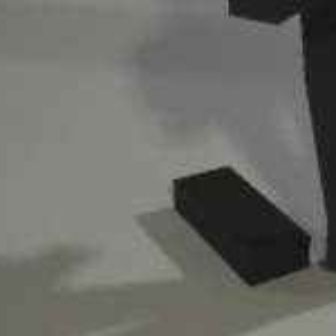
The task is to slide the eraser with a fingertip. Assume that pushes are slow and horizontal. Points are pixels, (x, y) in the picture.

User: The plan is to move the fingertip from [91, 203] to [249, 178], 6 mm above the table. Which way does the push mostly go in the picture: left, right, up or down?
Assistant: right

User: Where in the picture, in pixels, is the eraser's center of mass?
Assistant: [238, 221]

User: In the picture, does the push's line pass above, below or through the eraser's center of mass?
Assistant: Above it

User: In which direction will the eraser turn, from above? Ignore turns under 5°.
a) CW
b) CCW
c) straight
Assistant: a
